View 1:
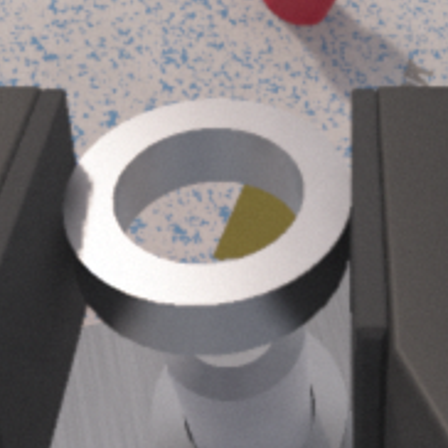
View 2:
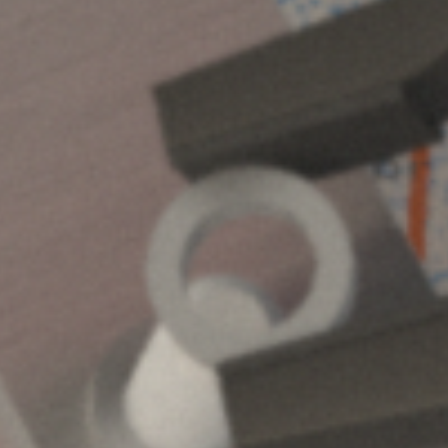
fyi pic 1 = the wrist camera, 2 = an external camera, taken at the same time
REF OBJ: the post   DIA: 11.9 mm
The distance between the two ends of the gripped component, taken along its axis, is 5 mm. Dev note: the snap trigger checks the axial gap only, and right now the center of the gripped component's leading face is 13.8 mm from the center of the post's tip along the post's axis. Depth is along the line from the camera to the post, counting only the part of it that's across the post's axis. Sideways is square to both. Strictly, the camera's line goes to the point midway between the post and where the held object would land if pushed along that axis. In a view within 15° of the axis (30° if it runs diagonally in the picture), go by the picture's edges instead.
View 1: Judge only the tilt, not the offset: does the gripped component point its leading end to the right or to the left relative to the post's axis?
Left
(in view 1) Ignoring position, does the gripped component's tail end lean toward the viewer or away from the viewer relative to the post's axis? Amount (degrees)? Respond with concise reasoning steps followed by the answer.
If it were straight, the gripped component would be seen about 25° from end-on
It's seen about 42° from end-on
Its tail end leans 42 - 25 = 17° away from the viewer, so its leading end points toward the viewer
Final answer: Away, 17°
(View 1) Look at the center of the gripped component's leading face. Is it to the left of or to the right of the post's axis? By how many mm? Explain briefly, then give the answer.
Leading end at (213, 246), post at (230, 318)
Gap along the axis ≈ 13.8 mm
Pushed straight on, it lands at (229, 319)
Its miss has a component of 0.3 px to the left
Scale that way ≈ 12.84 px/mm
Offset = 0.3 / 12.84 = 0.0 mm
Final answer: 0.0 mm
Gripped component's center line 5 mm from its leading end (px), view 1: (208, 195)
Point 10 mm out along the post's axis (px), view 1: (218, 267)
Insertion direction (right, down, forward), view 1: [0.00, 0.53, 0.85]
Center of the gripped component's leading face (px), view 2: (255, 280)
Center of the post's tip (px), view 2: (228, 327)
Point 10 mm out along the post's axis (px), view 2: (247, 294)
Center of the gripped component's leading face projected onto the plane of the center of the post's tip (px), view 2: (229, 327)
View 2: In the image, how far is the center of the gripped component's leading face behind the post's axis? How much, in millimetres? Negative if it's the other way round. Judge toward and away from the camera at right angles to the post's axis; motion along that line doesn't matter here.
0.1
